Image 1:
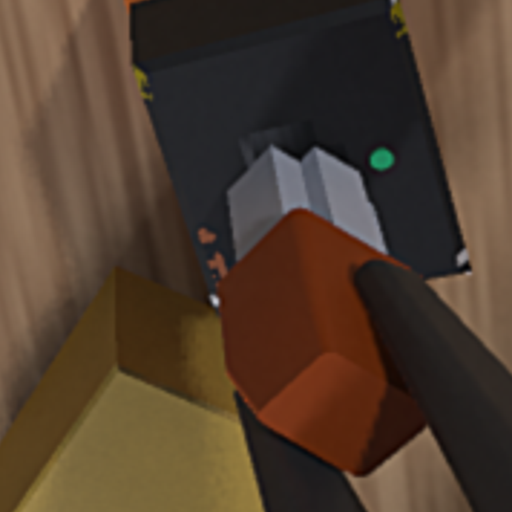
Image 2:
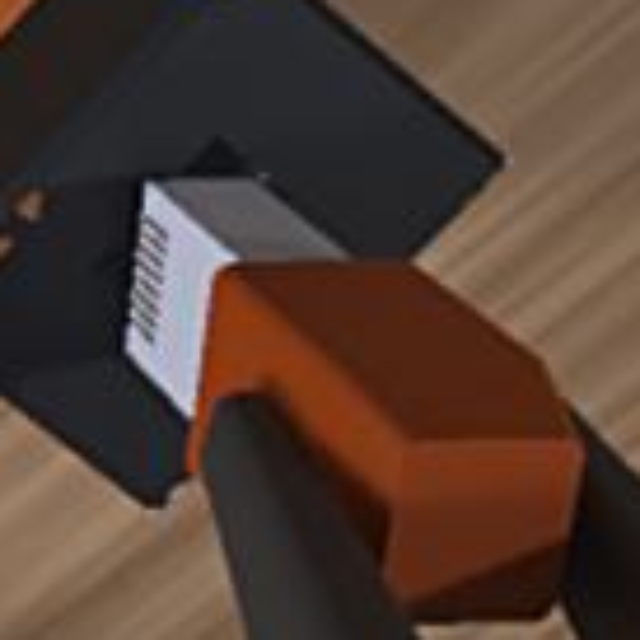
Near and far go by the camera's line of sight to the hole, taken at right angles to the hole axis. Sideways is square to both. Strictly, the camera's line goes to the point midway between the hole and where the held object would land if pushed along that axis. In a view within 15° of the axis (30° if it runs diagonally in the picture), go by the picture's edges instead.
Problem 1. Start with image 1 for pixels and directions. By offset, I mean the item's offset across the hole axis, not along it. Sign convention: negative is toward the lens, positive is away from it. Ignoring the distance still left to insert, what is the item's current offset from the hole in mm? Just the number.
1

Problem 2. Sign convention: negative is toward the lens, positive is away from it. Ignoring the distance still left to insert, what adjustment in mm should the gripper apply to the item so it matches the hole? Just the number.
-1

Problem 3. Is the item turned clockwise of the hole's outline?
No.
